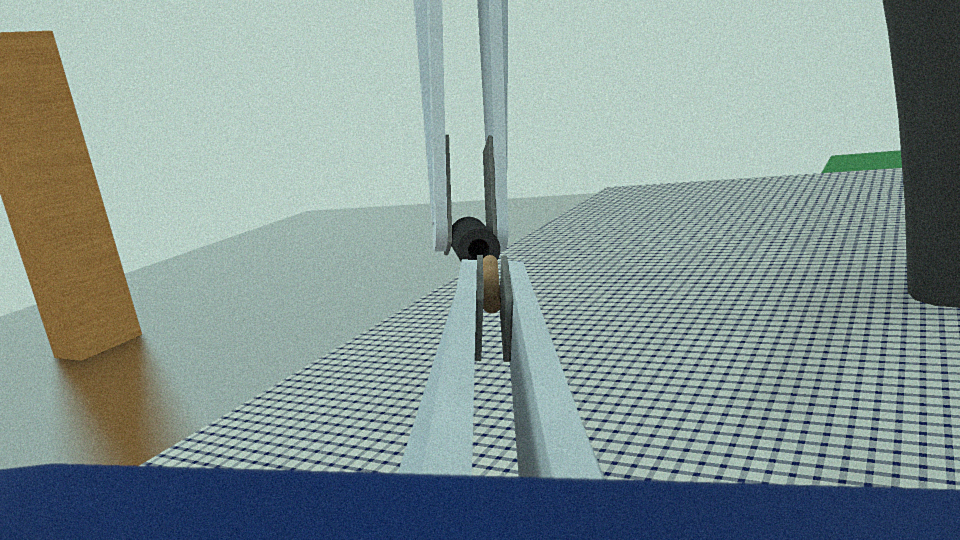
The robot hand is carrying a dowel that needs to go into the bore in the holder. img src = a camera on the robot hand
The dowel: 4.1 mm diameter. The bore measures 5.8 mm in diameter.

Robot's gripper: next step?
Swing the dowel's back end 8° right and 3° up in the image, pivoting on its leading end. Shift the dowel 1.5 mm left and 1.7 mm up in the image. Then push it straight in.
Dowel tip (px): (489, 262)
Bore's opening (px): (479, 249)
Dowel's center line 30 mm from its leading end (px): (491, 296)
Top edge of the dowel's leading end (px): (489, 255)
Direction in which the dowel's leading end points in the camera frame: [0.00, -0.25, 0.97]
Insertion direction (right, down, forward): [-0.14, -0.21, 0.97]

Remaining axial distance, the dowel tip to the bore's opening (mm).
Hard to tell from nearly end-on: roughly 0 to 16 mm. A look from the side would settle it.
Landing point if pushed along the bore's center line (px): (484, 255)
